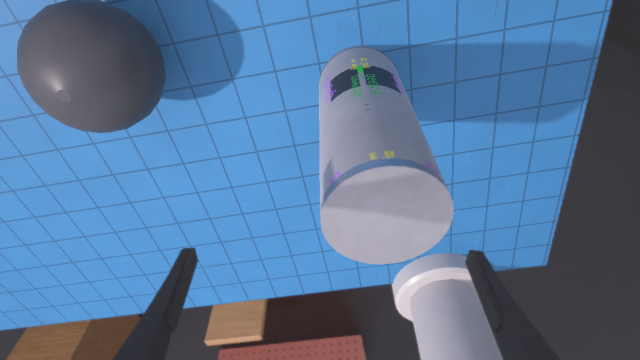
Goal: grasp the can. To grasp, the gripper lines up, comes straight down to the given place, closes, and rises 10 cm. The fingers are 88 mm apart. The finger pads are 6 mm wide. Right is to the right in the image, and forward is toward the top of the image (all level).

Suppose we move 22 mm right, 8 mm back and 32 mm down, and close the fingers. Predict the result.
It's held firmly, and lifts cleanly.

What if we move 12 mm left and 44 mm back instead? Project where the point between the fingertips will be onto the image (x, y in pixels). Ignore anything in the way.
(300, 330)

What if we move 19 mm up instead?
(334, 305)

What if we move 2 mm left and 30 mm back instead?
(326, 309)

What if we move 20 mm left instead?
(271, 254)

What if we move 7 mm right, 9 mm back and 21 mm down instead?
(347, 230)
